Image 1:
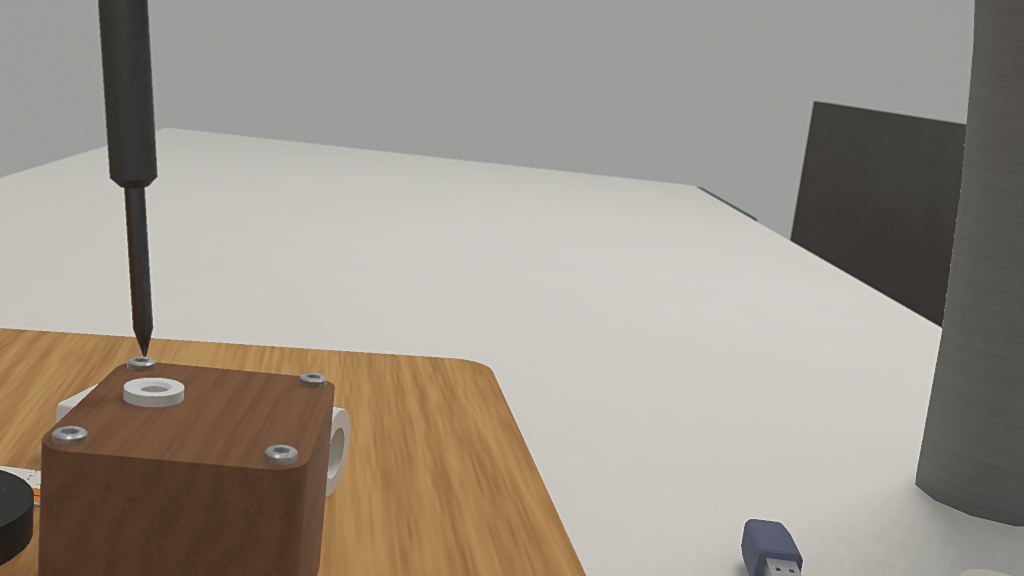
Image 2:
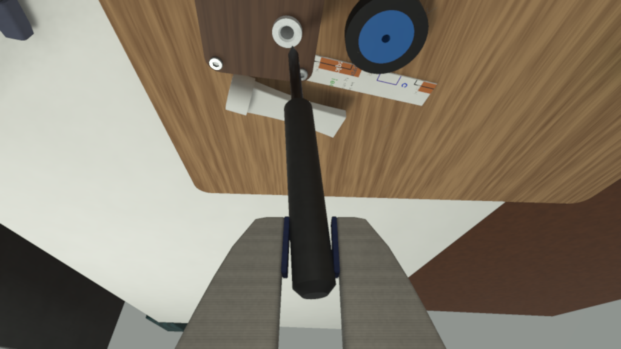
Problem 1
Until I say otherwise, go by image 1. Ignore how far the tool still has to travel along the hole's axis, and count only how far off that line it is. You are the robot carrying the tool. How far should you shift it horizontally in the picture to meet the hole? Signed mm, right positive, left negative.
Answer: +2.3 mm

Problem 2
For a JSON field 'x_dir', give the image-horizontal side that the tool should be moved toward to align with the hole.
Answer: right

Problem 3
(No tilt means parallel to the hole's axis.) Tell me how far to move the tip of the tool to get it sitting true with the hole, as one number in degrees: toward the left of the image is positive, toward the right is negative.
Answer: 6°

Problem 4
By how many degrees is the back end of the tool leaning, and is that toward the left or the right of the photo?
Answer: 6°, toward the left.

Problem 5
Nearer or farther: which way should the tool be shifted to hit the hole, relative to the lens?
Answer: Nearer

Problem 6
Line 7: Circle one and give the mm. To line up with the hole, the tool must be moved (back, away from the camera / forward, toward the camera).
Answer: Forward, toward the camera, 2.5 mm
